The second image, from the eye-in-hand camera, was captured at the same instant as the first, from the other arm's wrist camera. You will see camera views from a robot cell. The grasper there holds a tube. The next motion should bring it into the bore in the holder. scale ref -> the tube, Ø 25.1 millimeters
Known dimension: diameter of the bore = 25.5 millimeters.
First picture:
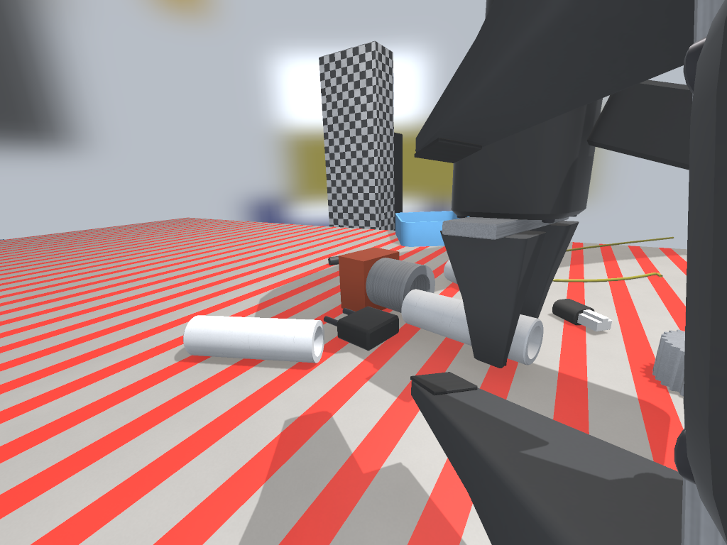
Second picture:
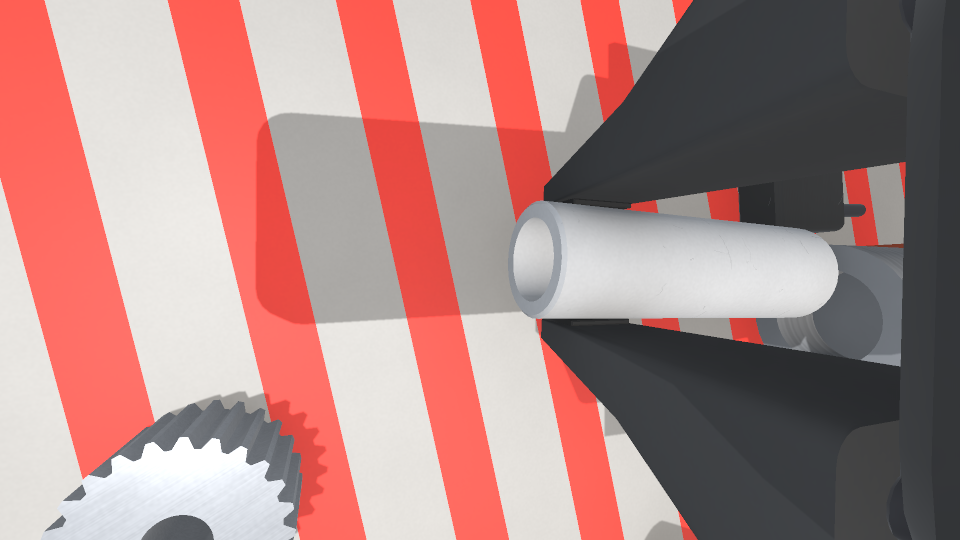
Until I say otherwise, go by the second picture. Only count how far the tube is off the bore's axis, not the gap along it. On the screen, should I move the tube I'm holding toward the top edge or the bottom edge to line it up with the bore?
bottom

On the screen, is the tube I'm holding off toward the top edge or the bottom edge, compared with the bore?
top

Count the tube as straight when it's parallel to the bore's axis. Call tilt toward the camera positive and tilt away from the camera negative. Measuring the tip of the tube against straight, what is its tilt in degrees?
-2°

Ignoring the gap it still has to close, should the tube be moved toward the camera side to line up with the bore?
Yes

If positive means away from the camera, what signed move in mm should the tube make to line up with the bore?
-7.0 mm
